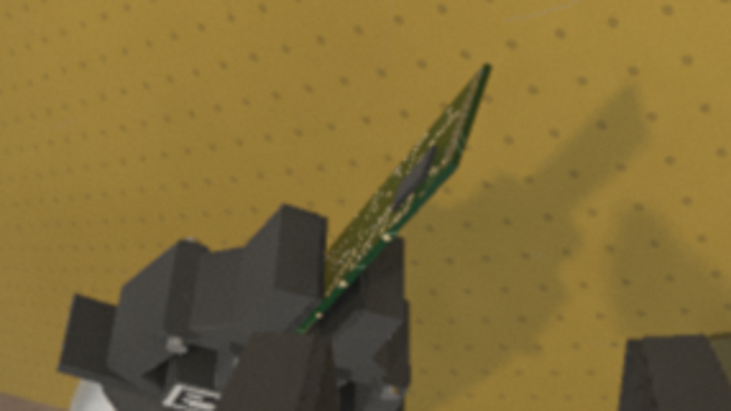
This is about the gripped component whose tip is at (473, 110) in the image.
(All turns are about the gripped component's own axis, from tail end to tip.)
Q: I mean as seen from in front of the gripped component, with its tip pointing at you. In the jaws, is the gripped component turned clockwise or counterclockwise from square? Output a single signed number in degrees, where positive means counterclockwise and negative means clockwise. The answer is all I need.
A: -17
